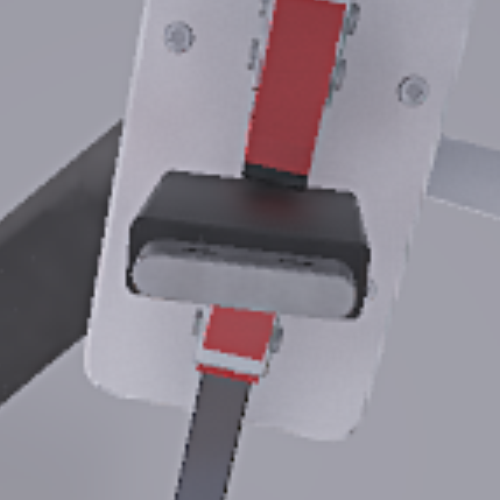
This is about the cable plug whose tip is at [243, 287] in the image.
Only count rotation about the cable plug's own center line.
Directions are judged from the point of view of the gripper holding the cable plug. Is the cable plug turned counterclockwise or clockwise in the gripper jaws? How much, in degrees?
clockwise, 6 degrees
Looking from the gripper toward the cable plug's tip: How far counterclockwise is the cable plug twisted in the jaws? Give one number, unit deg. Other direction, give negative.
-6
